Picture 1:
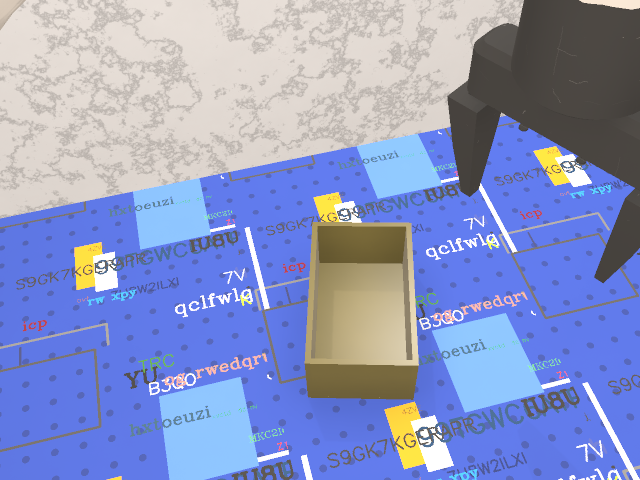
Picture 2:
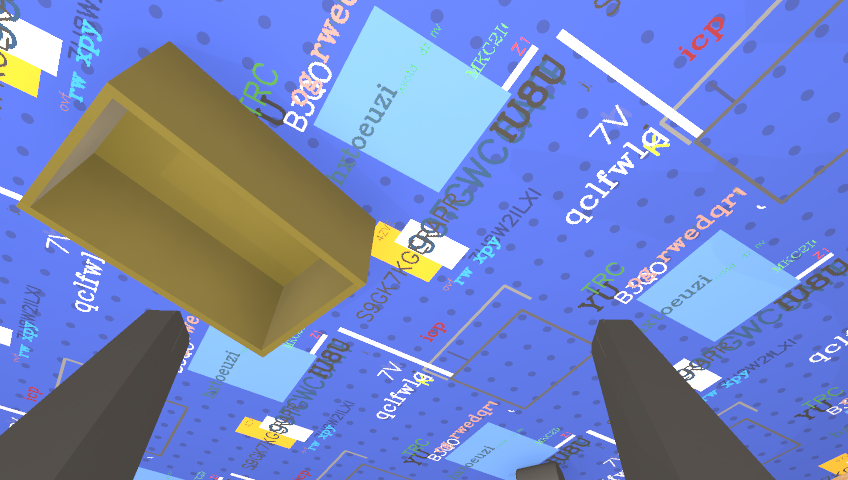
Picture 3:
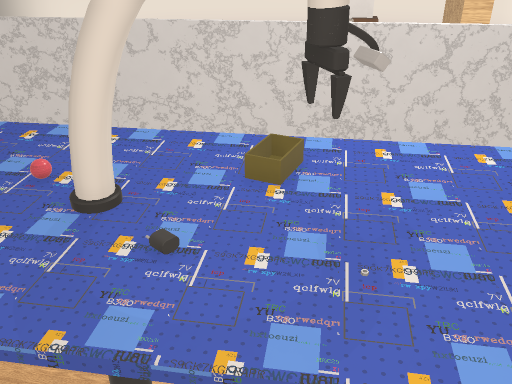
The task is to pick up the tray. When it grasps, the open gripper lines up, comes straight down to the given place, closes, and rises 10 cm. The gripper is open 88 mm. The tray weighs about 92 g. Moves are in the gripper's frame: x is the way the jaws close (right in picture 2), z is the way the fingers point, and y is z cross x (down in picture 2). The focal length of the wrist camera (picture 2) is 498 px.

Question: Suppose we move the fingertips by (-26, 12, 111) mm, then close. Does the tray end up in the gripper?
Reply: No.

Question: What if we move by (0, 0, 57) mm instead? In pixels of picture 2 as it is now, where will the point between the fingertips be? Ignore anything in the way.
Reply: (402, 189)

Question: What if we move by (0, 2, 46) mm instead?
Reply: (400, 215)
